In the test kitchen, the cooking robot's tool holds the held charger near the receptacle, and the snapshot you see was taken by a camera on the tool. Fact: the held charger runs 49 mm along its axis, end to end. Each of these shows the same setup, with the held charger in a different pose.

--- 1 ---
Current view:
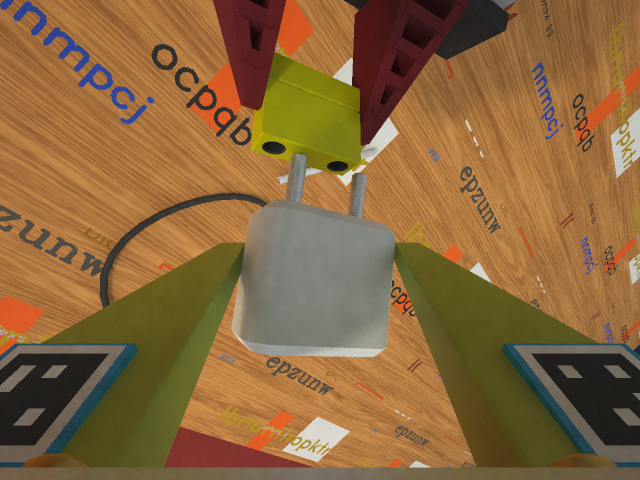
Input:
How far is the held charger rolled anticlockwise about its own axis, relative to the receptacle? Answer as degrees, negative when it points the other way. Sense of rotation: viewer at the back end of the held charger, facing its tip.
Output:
+1
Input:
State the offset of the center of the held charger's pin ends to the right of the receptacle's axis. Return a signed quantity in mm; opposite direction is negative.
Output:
+6.5
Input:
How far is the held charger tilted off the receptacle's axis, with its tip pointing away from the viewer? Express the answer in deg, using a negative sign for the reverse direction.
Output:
-6
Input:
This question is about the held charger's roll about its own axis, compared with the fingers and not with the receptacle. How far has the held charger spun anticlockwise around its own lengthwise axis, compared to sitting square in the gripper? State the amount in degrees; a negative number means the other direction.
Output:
-27
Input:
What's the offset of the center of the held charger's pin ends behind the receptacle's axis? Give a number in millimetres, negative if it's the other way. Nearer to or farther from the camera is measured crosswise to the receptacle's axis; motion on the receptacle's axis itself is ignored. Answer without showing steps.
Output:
+2.5
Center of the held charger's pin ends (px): x=331, y=165

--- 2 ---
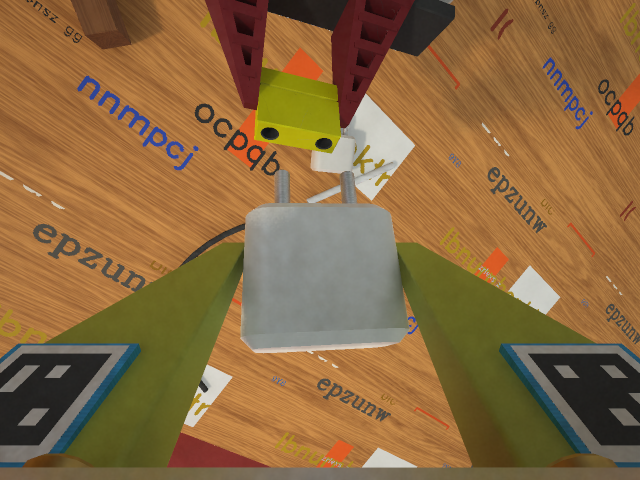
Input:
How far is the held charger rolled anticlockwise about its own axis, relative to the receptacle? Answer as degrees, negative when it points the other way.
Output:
+11
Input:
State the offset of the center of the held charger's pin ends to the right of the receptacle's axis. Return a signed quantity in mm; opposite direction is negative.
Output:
+5.2
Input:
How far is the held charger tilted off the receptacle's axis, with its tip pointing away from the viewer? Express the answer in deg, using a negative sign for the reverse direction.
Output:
0
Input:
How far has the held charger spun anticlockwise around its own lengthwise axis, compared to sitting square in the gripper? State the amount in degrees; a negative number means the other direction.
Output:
-6
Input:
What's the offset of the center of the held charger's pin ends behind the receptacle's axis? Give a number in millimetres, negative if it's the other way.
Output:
-8.3
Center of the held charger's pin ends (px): x=314, y=173

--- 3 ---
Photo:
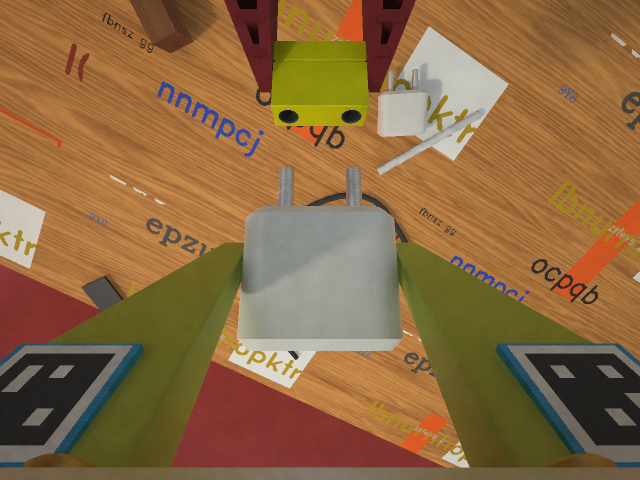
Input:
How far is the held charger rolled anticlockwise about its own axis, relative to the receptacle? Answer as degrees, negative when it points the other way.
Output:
0
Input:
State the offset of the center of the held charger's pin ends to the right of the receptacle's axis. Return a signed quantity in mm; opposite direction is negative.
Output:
0.0
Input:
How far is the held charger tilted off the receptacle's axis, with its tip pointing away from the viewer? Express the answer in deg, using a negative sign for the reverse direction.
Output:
0
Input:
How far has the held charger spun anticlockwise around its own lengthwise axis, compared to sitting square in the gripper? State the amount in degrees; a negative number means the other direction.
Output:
0
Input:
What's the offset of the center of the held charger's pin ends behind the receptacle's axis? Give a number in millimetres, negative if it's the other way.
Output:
0.0
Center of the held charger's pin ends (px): x=319, y=169

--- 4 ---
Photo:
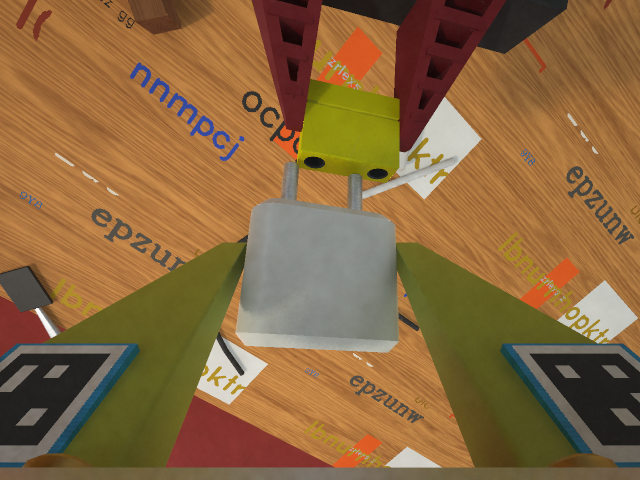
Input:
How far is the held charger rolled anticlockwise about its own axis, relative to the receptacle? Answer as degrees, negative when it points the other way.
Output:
-3
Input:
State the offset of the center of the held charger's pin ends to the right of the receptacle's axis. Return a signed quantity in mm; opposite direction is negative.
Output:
-6.4
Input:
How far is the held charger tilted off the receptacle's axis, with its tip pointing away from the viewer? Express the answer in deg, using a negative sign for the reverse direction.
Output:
+1
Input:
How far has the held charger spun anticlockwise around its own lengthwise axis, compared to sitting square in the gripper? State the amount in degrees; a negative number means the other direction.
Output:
-14
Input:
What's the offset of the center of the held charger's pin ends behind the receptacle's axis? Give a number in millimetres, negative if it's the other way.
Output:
-0.1
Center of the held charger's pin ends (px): x=324, y=170

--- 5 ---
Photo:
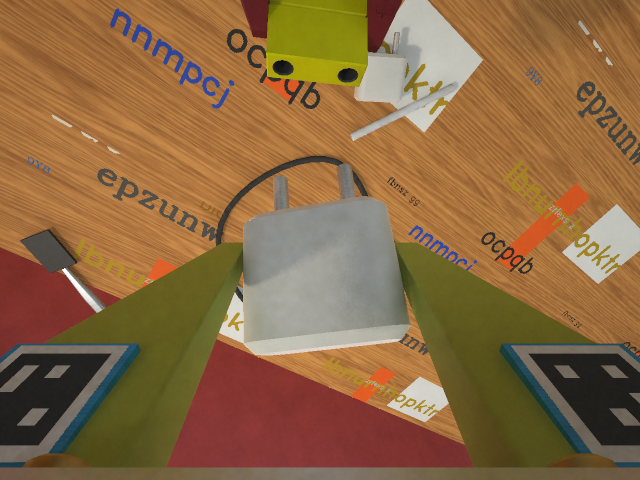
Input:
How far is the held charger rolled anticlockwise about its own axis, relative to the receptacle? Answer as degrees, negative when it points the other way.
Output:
+17
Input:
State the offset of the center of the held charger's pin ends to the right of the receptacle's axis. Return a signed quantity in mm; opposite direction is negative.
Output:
-0.6
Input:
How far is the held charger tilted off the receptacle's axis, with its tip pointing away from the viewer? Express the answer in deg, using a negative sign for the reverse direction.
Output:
+12
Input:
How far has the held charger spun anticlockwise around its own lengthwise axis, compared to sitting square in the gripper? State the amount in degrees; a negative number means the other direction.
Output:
+10
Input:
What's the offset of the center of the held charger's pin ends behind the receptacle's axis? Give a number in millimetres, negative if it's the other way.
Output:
+5.8
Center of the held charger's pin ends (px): x=311, y=172

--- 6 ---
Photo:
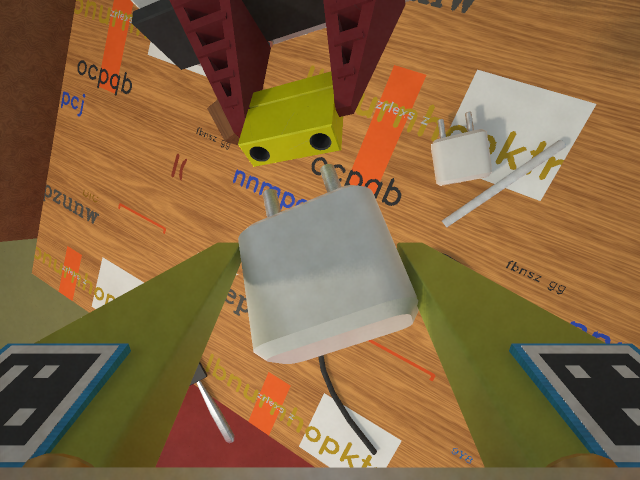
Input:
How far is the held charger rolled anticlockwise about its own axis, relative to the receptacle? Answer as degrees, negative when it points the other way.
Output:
0
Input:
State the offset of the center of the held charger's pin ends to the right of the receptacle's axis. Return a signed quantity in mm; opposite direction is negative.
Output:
+4.0
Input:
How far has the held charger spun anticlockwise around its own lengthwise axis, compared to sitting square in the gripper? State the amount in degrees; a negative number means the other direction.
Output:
+18
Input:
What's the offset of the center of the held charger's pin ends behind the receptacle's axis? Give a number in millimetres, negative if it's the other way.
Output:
+7.5
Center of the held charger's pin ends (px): x=297, y=180

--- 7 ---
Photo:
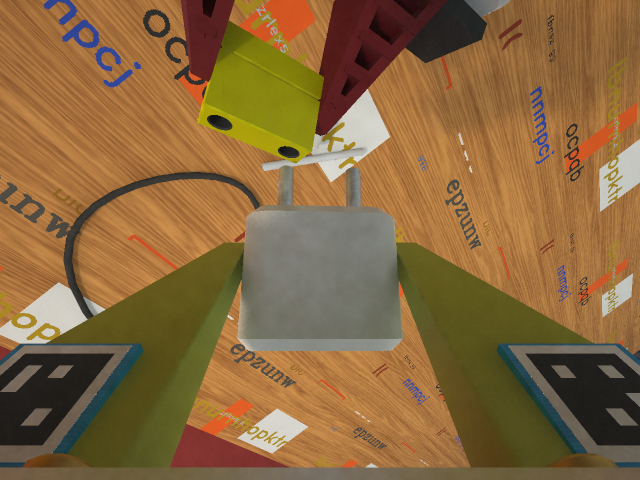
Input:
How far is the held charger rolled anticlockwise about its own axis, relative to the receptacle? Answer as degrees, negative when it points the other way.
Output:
+29
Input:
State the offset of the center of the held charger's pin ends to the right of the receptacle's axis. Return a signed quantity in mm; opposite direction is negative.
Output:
+18.4
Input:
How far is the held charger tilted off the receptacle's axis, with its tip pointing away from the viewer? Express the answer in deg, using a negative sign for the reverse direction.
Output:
+4
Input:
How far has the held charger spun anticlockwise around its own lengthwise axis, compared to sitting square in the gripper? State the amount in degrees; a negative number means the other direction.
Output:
-3
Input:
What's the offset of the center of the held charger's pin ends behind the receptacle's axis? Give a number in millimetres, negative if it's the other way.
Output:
+6.0
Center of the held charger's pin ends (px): x=319, y=169

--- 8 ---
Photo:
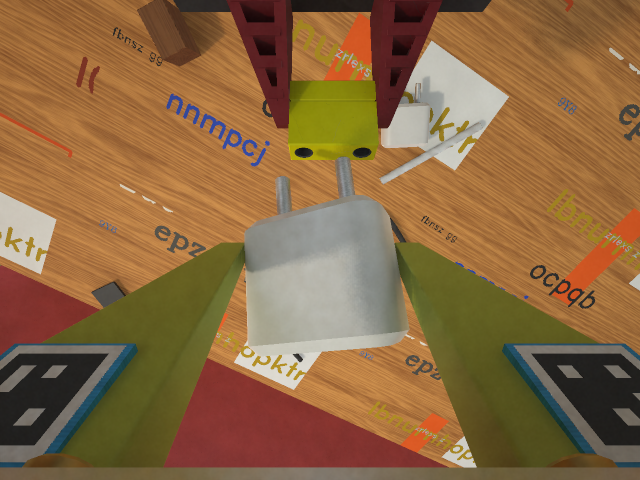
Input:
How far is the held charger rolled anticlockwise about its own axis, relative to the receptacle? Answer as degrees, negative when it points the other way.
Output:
+24
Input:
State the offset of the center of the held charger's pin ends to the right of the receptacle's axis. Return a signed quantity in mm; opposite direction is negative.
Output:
-6.7
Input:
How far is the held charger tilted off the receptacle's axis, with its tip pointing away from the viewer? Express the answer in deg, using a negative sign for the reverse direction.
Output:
0
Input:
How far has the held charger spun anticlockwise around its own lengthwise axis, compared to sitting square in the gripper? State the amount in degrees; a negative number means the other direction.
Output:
+24
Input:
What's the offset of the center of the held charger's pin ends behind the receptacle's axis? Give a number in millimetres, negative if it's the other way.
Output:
-9.9
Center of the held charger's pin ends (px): x=311, y=169
